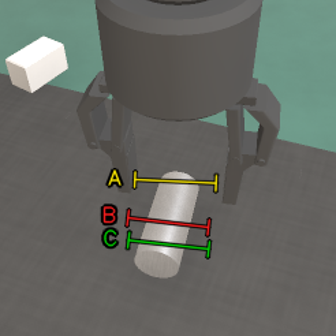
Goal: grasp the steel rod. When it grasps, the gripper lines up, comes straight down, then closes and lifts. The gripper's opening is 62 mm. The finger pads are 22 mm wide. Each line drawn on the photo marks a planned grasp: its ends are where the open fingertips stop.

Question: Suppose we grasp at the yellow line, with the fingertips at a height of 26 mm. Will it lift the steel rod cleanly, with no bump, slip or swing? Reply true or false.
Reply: false
